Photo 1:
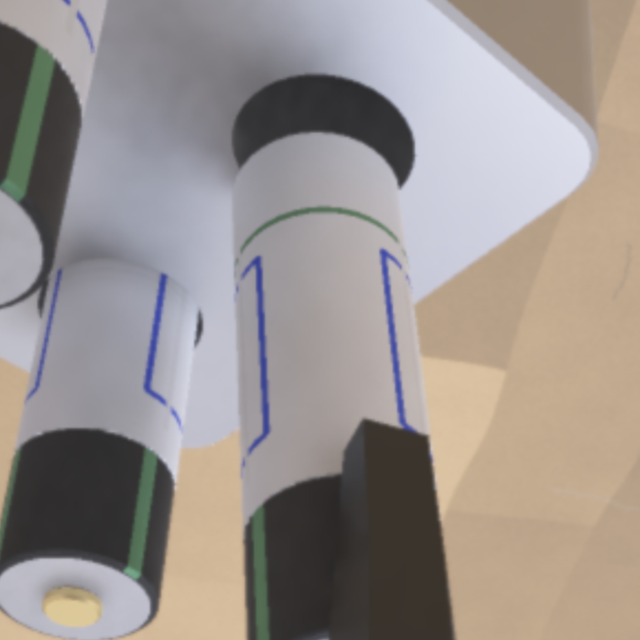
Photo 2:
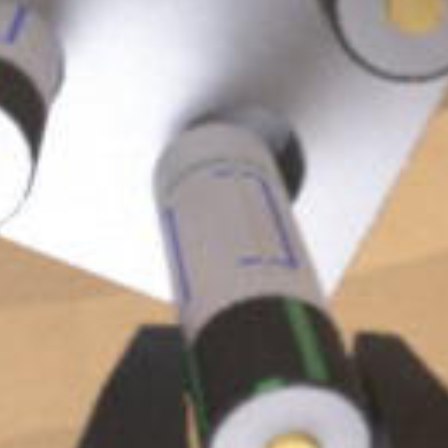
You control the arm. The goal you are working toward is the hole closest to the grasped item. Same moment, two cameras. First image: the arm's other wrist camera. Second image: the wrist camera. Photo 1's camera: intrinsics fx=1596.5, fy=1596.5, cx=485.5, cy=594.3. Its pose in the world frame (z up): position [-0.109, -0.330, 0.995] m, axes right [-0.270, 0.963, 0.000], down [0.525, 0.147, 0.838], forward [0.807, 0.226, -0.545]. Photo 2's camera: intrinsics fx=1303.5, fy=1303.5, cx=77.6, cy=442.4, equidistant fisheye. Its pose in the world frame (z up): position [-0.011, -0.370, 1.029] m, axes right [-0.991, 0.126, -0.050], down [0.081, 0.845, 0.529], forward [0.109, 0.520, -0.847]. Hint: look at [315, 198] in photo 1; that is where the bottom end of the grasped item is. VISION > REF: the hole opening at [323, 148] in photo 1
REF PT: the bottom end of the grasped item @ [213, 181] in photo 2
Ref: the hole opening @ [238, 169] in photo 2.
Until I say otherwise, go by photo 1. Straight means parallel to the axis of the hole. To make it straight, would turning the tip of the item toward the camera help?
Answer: Yes
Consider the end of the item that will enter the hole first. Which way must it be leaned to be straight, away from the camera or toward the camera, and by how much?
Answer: Toward the camera, 4°
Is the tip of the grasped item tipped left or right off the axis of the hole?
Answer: left
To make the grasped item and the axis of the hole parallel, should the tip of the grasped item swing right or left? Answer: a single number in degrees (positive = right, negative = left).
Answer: 6
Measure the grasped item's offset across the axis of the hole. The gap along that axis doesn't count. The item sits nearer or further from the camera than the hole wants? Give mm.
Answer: Further, 3.0 mm.
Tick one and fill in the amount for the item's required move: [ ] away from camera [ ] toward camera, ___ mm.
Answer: Toward camera, 3.0 mm
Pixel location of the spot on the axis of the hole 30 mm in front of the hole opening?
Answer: [301, 424]
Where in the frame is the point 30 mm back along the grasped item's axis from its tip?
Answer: [337, 464]
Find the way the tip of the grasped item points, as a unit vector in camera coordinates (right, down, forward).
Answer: [-0.12, -0.81, 0.58]
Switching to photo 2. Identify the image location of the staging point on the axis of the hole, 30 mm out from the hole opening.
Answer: [258, 280]
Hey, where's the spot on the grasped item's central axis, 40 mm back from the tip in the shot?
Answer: [270, 383]
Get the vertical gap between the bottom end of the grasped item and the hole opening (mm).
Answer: 2.8 mm
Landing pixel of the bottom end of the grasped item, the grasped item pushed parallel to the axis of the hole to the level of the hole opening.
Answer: [211, 172]
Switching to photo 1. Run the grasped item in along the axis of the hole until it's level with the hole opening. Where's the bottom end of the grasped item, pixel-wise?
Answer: [317, 175]
